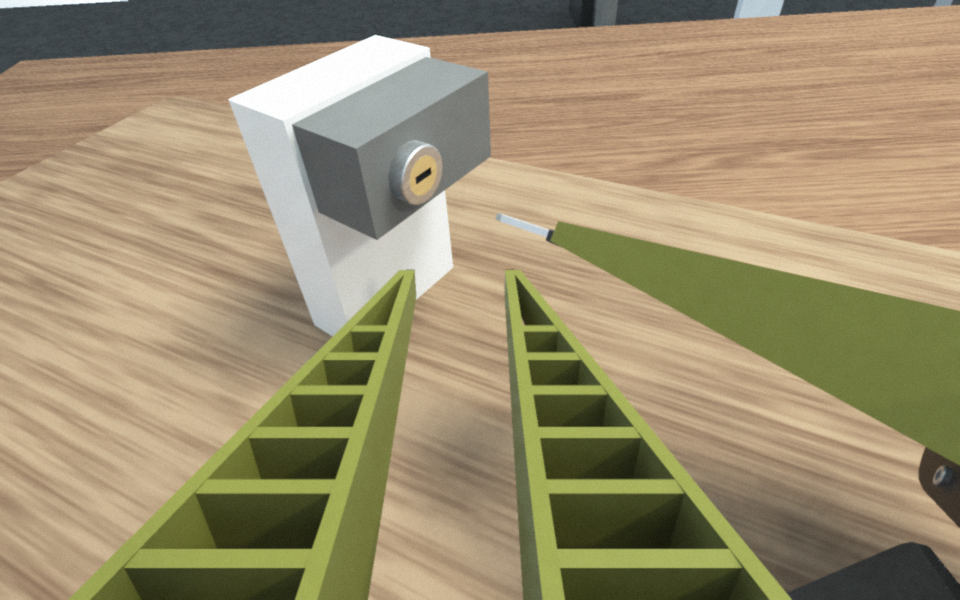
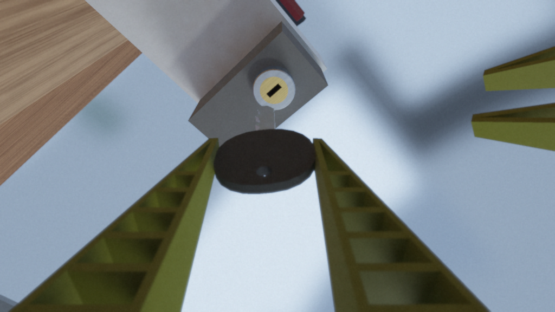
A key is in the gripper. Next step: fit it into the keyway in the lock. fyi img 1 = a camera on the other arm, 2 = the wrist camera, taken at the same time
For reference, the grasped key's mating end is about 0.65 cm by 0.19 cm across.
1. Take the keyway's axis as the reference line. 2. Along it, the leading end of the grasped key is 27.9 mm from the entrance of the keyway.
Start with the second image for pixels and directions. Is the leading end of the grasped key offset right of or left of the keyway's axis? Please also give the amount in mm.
3.2 mm left
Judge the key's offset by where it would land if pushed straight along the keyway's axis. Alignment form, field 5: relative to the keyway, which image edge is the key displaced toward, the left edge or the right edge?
Left edge
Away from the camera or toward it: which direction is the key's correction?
Away from the camera.
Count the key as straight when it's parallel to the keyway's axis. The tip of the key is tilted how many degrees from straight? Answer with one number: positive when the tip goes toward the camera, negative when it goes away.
+2.1°
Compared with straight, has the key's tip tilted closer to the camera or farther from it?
Closer to the camera.
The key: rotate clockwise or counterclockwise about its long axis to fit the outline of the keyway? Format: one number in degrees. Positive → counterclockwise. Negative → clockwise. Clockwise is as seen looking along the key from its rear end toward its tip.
37.1
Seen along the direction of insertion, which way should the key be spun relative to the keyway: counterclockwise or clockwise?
It should be spun counterclockwise.
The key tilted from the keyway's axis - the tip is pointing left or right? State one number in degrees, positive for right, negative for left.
-1.9
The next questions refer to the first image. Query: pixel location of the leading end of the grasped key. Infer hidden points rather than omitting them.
x=497, y=216
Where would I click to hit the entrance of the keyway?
x=423, y=175
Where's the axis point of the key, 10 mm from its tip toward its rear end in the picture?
x=527, y=226
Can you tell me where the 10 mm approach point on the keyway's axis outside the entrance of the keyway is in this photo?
x=448, y=185
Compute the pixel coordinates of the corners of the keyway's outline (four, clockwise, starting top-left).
x=415, y=177, x=430, y=166, x=431, y=174, x=416, y=184
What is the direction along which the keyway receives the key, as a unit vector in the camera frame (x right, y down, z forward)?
[-0.80, -0.39, 0.46]
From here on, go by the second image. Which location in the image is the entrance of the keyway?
x=273, y=90
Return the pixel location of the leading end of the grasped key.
x=265, y=108
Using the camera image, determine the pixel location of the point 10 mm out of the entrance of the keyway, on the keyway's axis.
x=273, y=98
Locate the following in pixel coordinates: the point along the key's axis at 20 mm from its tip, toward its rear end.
x=264, y=135
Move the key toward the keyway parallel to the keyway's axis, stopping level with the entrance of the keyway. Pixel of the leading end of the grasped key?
x=267, y=83
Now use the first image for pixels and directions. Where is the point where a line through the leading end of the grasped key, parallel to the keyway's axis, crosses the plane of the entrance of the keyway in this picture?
x=425, y=187
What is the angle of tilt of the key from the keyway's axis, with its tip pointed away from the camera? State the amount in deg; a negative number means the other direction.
1.7
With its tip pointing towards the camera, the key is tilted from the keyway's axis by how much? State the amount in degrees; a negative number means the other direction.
-1.7
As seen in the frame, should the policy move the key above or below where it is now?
Above
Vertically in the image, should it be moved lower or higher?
Higher
